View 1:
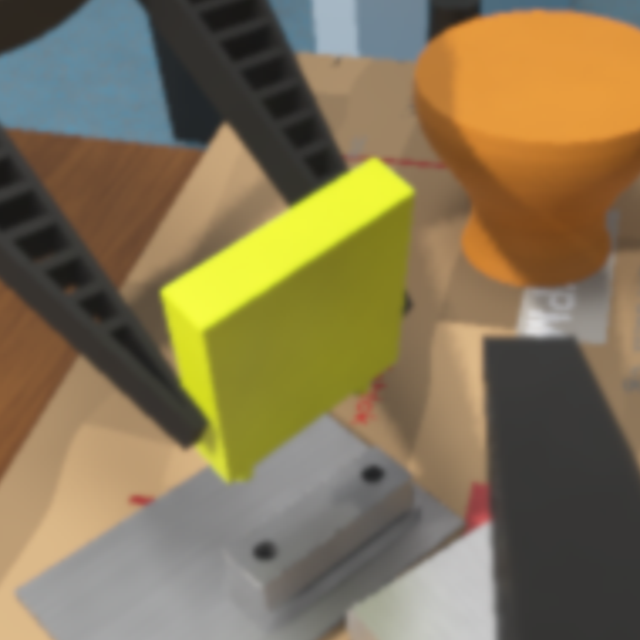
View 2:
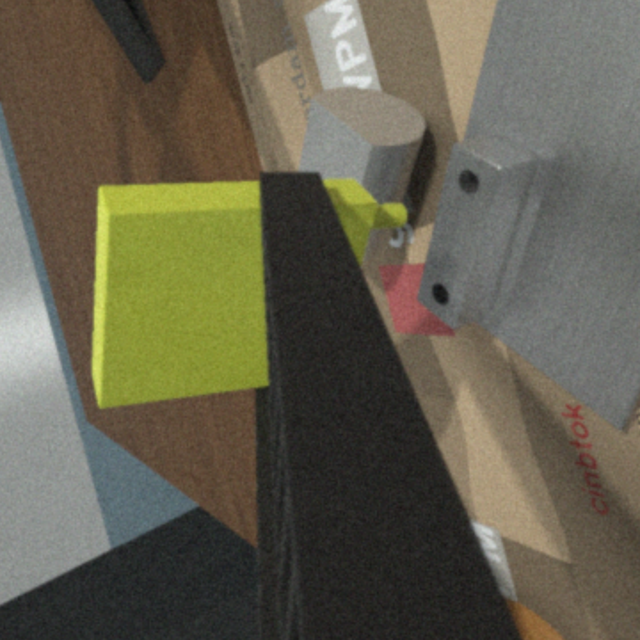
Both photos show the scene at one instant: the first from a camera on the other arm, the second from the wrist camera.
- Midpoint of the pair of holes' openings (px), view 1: [321, 511]
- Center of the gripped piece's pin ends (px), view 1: [302, 428]
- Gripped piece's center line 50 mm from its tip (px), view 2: [202, 294]
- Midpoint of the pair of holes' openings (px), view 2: [453, 241]
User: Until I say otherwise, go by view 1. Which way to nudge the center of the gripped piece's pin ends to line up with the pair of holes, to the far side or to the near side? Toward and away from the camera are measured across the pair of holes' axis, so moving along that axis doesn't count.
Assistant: Near side
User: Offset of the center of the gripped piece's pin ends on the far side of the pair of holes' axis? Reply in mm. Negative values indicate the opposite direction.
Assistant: 3.3
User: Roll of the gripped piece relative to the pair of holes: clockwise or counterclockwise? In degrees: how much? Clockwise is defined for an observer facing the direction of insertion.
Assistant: 0°
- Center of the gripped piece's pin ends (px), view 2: [383, 278]
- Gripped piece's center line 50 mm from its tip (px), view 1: [297, 313]
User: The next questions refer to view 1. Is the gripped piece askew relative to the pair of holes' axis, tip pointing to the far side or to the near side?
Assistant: Far side
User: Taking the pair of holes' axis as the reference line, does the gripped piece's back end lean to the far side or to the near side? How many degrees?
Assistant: Near side, 14°
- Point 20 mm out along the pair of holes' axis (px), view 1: [314, 463]
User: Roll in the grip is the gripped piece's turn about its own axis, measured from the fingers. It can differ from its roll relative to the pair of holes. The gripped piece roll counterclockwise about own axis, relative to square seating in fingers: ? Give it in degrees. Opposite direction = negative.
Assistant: 1
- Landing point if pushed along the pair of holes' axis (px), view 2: [463, 248]
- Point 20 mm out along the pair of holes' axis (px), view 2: [402, 260]
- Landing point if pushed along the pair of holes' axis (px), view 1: [313, 503]
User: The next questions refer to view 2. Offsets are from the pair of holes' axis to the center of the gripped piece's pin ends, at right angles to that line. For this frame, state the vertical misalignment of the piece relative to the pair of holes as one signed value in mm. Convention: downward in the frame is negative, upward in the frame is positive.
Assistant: -2.9 mm
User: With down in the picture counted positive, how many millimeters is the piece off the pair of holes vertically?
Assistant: 2.9 mm
